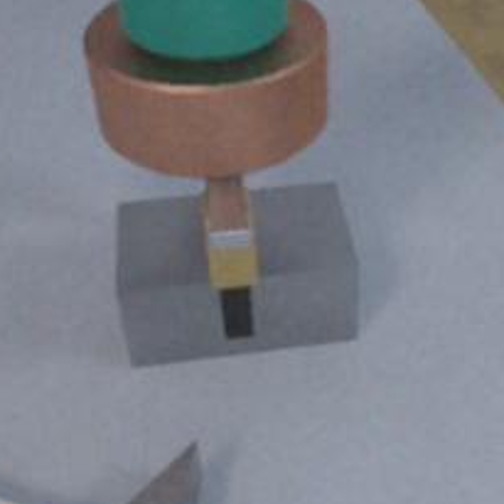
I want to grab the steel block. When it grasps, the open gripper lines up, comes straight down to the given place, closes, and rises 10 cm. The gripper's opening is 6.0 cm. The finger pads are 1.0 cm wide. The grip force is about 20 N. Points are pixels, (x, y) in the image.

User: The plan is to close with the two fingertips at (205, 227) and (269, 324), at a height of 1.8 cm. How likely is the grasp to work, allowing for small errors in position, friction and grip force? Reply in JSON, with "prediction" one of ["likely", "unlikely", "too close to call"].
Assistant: {"prediction": "too close to call"}
